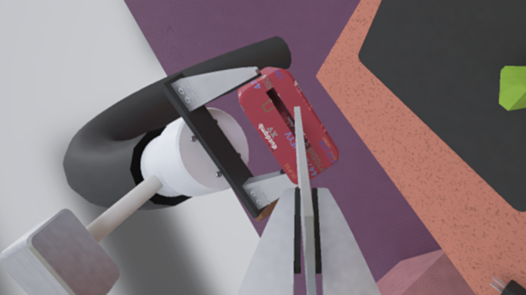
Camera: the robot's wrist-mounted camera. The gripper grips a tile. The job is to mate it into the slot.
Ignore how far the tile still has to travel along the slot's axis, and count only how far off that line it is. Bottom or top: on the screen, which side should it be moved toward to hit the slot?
top
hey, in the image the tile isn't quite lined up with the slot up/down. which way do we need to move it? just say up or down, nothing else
up
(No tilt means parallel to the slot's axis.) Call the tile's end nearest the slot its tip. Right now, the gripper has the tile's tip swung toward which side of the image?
Right
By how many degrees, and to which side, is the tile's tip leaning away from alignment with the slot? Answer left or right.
7 degrees, right
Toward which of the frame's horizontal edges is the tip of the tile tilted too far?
Toward the top edge
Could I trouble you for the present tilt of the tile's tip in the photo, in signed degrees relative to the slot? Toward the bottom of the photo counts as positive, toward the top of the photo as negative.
-15°
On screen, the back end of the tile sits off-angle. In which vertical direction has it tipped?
Down
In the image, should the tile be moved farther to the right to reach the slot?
No
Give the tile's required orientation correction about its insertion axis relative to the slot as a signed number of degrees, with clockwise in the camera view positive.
-28°
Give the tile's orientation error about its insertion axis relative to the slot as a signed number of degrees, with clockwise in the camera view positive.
28°
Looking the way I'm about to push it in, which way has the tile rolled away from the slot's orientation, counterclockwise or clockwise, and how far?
Clockwise, 28°.
